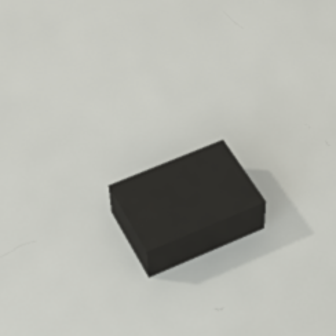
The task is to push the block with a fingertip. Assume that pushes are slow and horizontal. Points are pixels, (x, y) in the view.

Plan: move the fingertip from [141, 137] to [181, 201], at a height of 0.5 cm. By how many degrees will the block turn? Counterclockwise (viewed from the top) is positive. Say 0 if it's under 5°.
0
